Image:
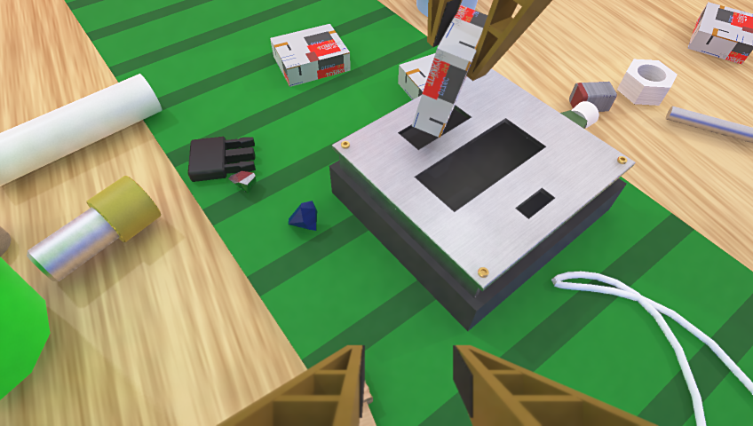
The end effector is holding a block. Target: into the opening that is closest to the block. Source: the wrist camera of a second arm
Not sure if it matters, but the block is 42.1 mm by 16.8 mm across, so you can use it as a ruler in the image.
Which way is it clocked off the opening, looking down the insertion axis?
Counterclockwise
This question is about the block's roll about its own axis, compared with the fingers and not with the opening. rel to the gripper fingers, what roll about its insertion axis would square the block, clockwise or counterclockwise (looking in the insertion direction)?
clockwise
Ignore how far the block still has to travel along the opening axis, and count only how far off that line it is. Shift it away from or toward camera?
Toward
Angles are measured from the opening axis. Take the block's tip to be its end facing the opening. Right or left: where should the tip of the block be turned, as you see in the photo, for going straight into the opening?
right
